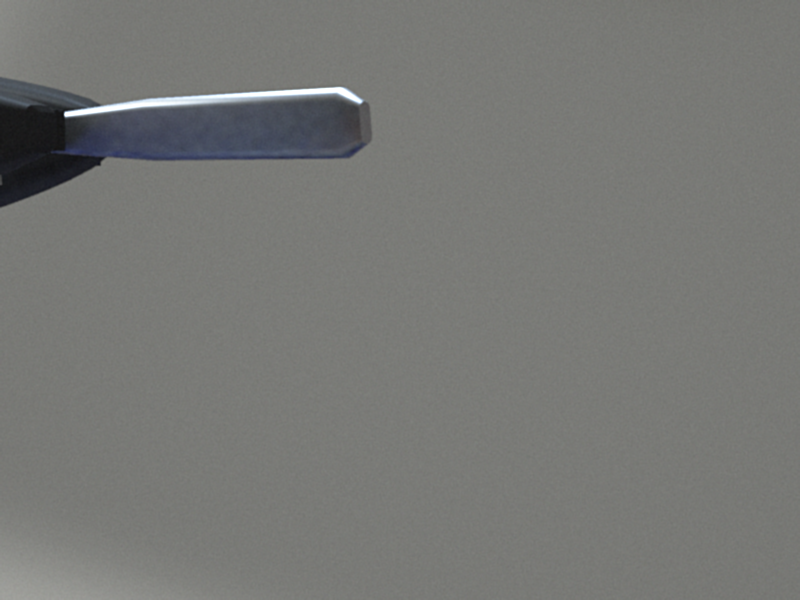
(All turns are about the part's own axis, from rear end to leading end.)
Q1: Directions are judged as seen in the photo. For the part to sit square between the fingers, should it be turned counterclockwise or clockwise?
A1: clockwise
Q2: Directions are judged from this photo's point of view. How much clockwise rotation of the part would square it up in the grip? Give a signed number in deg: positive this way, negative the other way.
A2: 7
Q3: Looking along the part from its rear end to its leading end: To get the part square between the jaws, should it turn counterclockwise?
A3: yes
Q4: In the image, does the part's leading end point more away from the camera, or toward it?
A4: toward
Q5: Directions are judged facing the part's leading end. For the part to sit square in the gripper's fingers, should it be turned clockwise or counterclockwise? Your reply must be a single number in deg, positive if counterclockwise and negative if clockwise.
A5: -7
